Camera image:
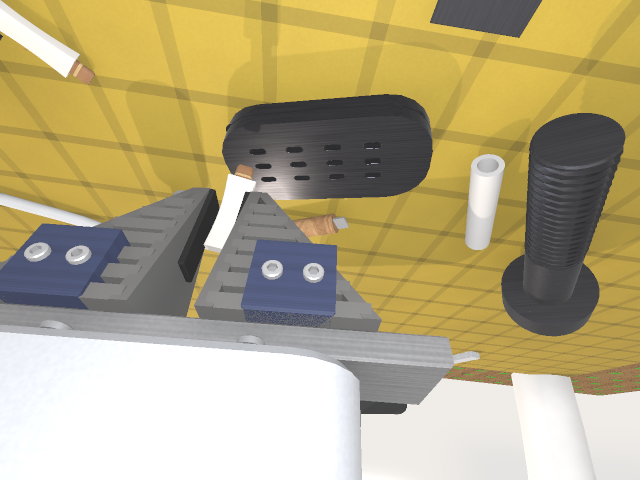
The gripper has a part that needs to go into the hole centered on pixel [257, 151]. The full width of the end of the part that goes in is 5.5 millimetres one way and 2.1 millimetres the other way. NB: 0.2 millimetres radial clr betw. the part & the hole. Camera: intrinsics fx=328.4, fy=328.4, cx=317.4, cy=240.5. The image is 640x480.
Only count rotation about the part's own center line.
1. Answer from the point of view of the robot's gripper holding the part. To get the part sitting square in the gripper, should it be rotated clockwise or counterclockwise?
Counterclockwise
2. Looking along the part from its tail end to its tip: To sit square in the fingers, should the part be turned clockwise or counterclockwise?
Counterclockwise
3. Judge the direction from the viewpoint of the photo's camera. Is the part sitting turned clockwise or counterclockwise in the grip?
Clockwise
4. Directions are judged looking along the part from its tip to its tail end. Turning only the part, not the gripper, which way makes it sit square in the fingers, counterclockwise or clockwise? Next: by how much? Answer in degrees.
Clockwise, 15 degrees
